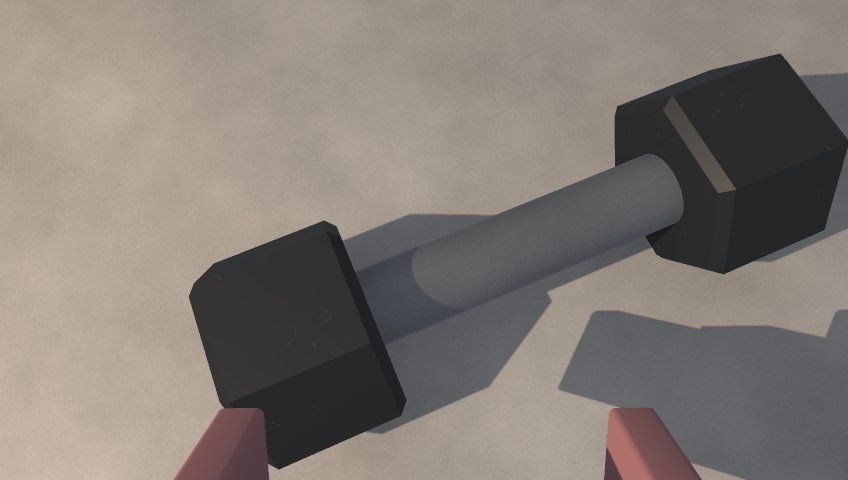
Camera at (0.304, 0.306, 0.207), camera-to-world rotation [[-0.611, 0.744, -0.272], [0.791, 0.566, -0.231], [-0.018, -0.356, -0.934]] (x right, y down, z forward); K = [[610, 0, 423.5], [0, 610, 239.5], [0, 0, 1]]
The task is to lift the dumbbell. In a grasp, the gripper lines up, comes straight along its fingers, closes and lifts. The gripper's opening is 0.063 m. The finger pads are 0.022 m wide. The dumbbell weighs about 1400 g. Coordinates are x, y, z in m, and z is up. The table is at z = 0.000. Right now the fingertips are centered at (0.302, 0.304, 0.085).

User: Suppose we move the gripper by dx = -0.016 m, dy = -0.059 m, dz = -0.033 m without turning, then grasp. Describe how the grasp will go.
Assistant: It slips out of the fingers as they lift.
